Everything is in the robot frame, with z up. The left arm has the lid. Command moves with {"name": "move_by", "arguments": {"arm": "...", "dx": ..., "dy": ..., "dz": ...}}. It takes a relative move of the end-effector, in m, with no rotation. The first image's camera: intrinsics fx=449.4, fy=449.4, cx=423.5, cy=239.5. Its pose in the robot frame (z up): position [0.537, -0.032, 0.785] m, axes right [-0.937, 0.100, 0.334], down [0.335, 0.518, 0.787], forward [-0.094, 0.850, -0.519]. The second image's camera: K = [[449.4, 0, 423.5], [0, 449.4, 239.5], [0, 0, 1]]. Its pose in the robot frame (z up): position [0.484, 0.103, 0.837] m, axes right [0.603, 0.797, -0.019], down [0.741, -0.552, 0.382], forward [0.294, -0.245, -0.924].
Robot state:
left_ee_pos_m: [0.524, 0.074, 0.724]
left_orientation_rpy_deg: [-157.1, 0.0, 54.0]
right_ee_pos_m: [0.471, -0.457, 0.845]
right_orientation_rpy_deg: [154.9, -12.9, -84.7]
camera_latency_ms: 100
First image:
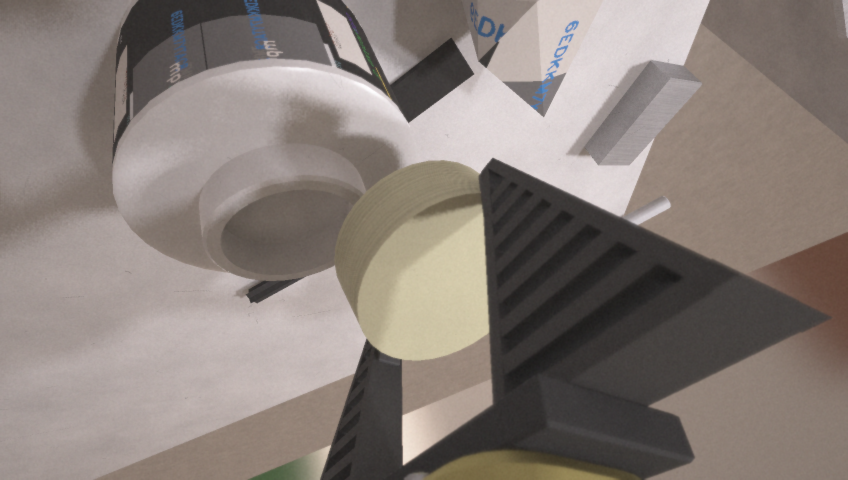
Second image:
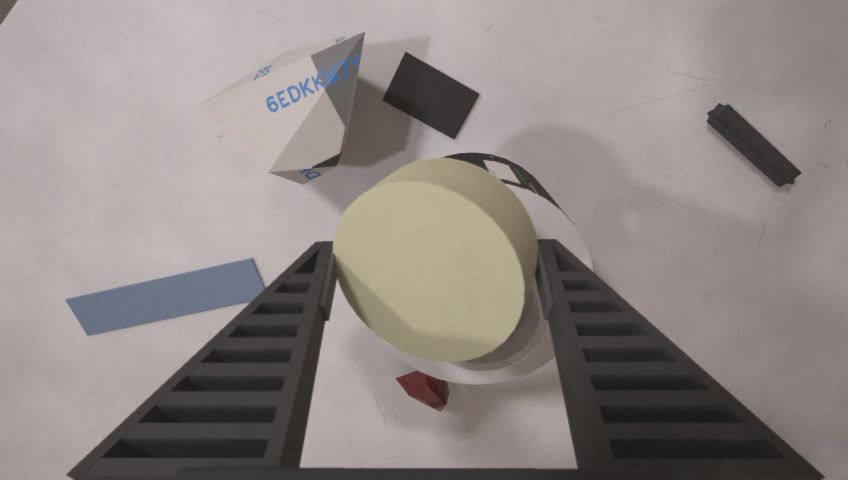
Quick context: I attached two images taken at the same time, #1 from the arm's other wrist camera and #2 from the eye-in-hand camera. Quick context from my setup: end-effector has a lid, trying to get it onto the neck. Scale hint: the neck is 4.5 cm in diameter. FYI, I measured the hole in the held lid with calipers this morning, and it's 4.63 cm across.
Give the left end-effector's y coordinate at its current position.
0.074 m
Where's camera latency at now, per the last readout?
100 ms
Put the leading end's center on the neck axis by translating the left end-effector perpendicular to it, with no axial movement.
{"name": "move_by", "arguments": {"arm": "left", "dx": 0.032, "dy": -0.008, "dz": 0.000}}
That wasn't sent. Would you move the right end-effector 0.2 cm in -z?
{"name": "move_by", "arguments": {"arm": "right", "dx": 0.000, "dy": 0.000, "dz": -0.002}}
